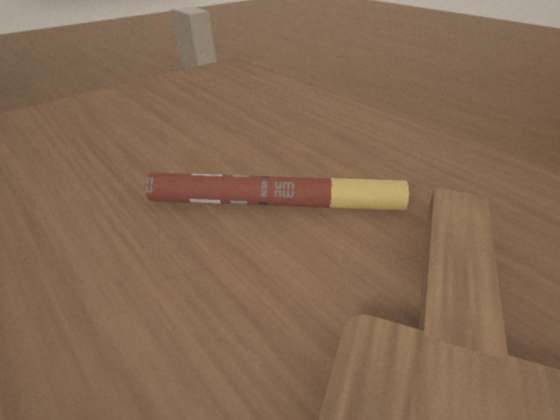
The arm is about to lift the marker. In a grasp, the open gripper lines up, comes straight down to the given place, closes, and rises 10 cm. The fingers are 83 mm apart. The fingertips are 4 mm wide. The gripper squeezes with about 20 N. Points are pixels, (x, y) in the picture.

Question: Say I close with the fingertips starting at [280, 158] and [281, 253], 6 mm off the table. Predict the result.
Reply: It's held firmly, and lifts cleanly.
